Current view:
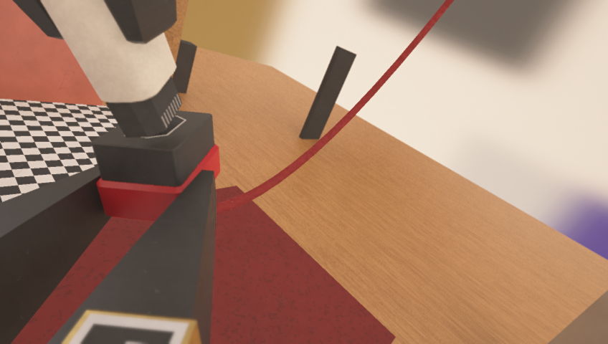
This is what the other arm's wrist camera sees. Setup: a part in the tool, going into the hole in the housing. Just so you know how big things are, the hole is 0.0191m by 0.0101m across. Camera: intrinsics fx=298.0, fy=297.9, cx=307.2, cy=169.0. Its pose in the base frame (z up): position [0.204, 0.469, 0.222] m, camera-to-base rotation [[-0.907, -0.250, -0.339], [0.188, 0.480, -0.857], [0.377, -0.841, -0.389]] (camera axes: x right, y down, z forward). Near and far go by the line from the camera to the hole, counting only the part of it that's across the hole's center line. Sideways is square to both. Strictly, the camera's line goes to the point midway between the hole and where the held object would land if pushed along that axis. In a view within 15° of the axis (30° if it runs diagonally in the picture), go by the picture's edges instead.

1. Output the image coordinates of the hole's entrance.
(160,125)
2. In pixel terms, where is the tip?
(158,117)
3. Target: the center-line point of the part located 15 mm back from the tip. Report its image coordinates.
(134,66)
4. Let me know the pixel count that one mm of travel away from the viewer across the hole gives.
1.1
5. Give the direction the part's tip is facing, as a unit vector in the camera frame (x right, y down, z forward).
[0.05, 0.72, 0.70]
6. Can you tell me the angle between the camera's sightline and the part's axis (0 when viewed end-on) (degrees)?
61.1°
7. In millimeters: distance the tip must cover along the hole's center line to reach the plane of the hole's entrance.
6.0 mm
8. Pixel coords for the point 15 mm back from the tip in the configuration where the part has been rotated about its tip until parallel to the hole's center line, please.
(149,61)
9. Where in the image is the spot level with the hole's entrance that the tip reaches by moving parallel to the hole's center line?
(161,137)
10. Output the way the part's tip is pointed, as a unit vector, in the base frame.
[-0.46, -0.24, -0.85]
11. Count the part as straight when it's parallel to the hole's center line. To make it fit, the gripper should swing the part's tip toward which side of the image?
Left
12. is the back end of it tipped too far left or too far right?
left
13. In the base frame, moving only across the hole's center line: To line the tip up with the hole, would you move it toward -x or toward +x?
+x
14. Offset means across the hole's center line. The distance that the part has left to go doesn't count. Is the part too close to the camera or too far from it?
Too close
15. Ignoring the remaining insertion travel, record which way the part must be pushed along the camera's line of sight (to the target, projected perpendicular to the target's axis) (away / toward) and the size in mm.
Away, 9.7 mm
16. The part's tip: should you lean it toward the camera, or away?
toward
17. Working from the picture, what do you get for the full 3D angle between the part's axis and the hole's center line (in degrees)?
17.5°
